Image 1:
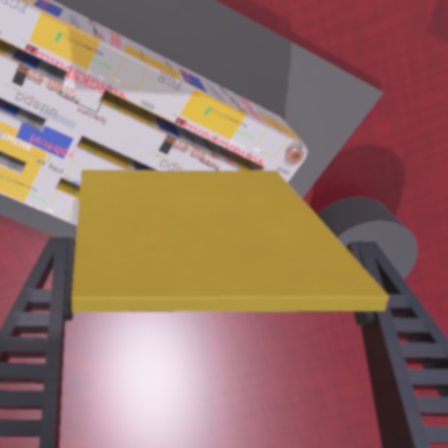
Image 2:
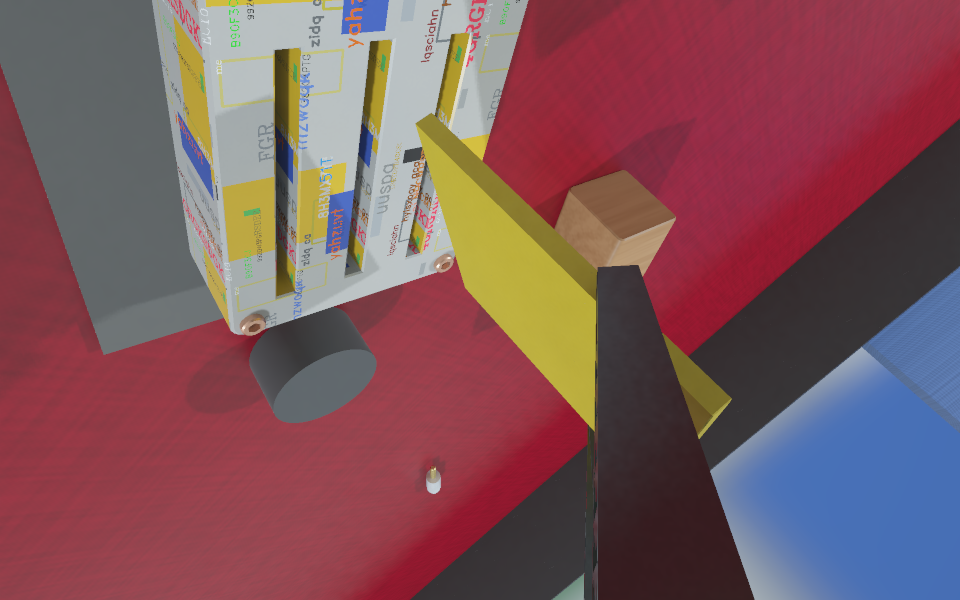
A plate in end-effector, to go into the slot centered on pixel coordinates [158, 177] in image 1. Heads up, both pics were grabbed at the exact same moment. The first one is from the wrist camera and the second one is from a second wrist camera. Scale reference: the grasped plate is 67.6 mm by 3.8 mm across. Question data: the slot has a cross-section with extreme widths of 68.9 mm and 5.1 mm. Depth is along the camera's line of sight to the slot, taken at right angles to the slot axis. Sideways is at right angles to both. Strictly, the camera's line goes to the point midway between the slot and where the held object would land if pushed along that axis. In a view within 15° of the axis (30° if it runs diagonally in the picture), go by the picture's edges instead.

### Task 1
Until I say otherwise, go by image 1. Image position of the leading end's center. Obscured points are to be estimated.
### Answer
[179, 175]
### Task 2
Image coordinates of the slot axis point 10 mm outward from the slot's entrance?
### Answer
[161, 189]
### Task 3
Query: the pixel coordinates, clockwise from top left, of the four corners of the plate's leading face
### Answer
[81, 169], [276, 170], [274, 180], [81, 179]
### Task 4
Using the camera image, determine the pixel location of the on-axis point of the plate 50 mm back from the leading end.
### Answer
[208, 249]
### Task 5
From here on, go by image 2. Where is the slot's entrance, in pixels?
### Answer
[366, 177]
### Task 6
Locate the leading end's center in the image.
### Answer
[451, 217]
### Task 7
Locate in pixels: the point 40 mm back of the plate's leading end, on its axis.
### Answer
[564, 335]
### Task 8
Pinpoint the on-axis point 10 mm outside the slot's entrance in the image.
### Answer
[386, 203]
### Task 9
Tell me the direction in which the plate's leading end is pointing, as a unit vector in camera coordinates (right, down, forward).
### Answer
[-0.61, -0.68, 0.41]
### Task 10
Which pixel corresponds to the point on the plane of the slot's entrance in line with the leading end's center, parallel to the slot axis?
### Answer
[408, 166]
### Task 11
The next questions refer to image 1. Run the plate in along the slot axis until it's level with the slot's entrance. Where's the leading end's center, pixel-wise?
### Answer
[172, 152]
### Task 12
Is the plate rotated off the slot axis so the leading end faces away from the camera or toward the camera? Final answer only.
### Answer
away
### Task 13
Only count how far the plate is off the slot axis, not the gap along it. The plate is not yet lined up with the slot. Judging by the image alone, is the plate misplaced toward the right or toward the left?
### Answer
Toward the right
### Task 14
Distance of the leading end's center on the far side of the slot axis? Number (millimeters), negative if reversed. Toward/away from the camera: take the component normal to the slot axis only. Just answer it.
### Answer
-9.3
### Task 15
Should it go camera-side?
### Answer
No.
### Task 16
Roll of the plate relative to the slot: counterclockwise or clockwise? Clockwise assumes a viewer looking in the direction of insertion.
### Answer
counterclockwise
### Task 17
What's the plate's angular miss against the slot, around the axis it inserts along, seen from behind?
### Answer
25 degrees counterclockwise
